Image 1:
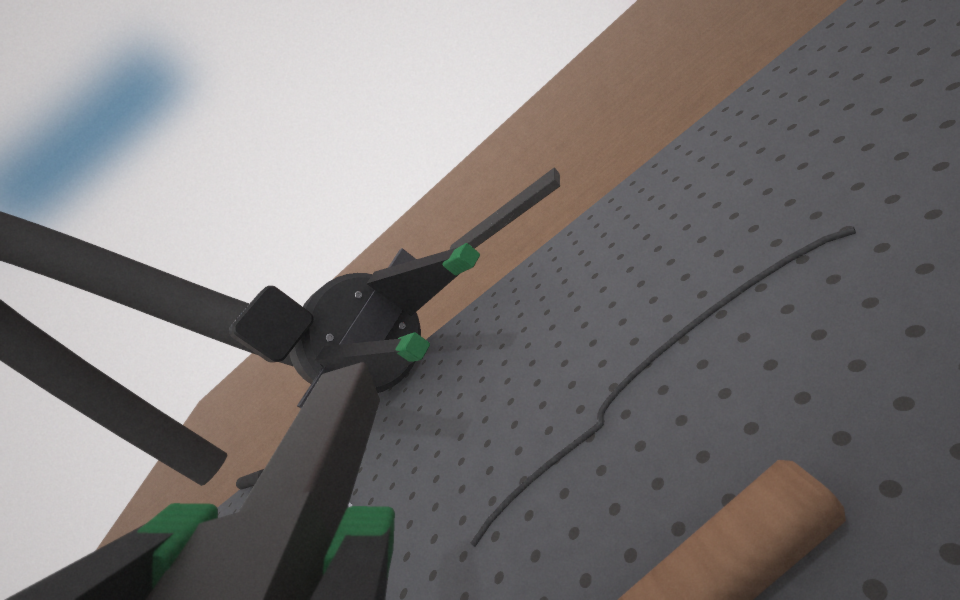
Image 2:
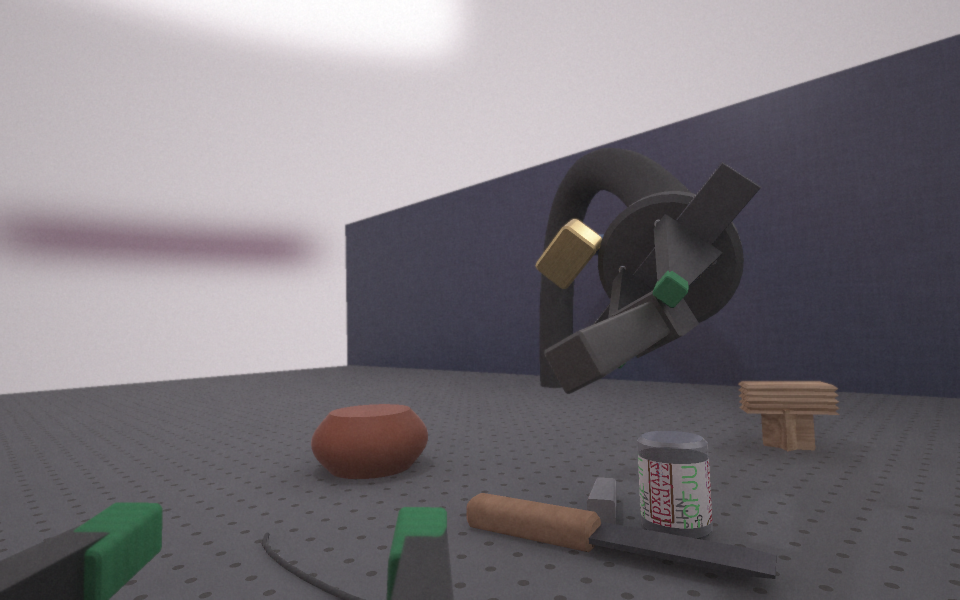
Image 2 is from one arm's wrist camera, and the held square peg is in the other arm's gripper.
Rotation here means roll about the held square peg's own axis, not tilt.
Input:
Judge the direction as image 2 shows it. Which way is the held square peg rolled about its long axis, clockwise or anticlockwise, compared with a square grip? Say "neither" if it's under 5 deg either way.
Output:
clockwise
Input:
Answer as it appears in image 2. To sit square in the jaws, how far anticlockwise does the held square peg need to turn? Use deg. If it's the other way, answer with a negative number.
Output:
+20
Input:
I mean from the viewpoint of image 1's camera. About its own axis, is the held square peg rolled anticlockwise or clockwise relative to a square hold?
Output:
anticlockwise
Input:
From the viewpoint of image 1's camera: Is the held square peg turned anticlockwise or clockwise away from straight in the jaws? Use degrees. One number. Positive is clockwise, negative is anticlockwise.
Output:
-20
